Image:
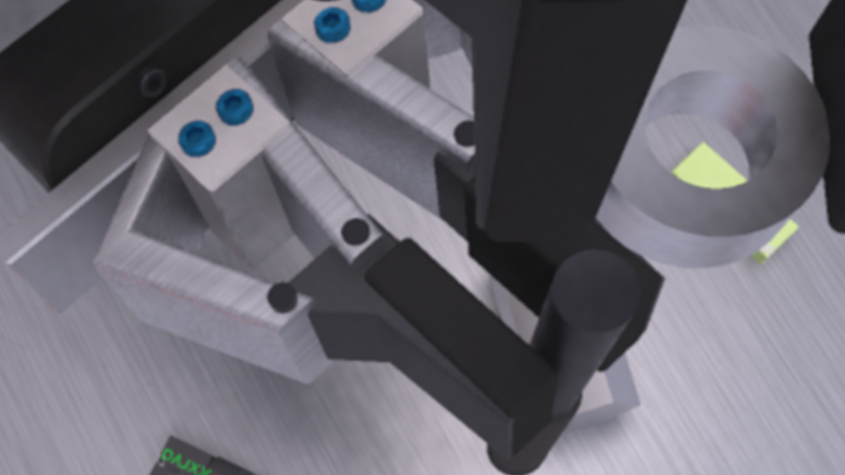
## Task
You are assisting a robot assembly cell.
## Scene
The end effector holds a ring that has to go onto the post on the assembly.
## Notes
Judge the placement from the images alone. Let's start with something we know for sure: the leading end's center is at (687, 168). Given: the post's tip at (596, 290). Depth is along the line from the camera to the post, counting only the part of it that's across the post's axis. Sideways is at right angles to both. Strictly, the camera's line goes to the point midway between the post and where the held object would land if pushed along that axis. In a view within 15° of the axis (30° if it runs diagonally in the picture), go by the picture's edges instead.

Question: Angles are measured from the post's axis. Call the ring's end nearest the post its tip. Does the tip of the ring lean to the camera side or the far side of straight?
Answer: It leans to the camera side, by 3°.

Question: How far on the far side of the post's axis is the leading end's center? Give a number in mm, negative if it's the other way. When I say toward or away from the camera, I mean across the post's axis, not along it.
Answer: 4

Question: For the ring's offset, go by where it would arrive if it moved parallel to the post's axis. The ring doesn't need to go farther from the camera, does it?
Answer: No, it doesn't.
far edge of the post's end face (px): (615, 254)
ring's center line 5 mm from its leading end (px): (705, 138)
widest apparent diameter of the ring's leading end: 222 px
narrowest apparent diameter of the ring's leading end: 194 px
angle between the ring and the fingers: 3 degrees
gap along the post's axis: 26 mm
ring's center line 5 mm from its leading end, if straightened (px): (703, 139)
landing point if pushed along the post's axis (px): (626, 275)
